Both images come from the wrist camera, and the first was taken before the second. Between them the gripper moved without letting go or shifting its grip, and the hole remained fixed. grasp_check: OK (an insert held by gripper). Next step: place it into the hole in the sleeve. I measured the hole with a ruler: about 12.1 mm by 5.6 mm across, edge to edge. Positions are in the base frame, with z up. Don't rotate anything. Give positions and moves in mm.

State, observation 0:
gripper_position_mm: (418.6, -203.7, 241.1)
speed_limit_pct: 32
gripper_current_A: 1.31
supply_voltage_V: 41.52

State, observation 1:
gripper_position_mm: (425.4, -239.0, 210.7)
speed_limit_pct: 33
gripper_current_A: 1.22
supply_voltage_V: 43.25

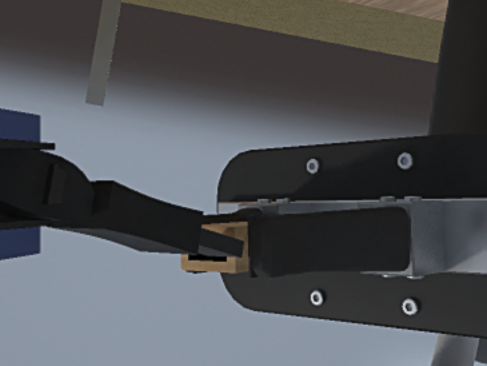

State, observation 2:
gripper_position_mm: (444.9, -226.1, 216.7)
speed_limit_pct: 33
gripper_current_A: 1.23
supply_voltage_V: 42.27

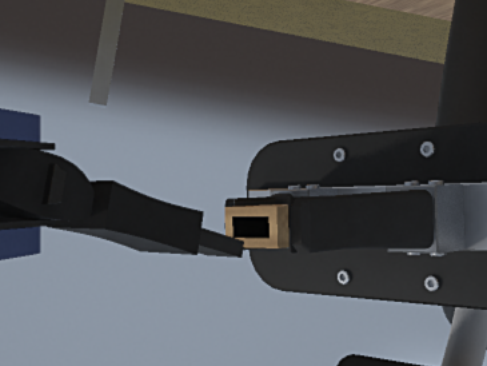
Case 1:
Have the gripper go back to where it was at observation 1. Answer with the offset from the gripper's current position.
(-19.5, -12.9, -6.0)

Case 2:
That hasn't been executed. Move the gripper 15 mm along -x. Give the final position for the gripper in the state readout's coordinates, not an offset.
(429.9, -226.1, 216.7)
